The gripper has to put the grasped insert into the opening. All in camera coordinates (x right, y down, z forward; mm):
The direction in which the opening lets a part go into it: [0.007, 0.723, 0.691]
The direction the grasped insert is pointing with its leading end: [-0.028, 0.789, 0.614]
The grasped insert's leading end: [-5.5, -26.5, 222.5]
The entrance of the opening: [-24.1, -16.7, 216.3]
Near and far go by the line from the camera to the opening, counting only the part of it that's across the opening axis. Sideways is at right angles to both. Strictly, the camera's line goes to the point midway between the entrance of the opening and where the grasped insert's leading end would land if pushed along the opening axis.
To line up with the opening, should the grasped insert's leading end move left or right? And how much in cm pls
1.96 cm left
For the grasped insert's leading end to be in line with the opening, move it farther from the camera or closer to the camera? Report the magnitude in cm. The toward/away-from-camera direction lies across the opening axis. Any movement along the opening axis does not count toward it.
0.95 cm closer
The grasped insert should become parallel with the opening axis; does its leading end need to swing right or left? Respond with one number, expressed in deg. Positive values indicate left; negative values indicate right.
-3
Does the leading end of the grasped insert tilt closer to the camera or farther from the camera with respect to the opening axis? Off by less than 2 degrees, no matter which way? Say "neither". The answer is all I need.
closer
